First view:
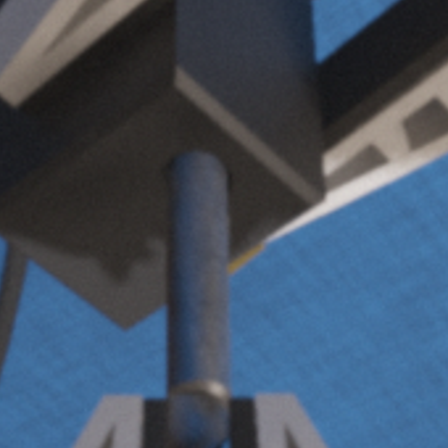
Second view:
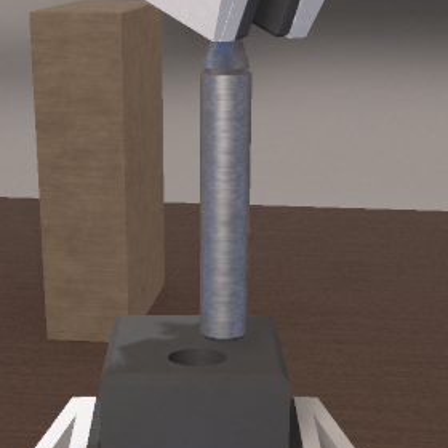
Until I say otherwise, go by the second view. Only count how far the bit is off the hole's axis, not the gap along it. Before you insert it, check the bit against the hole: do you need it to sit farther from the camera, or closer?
Farther
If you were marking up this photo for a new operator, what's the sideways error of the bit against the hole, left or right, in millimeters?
Right, 3 mm
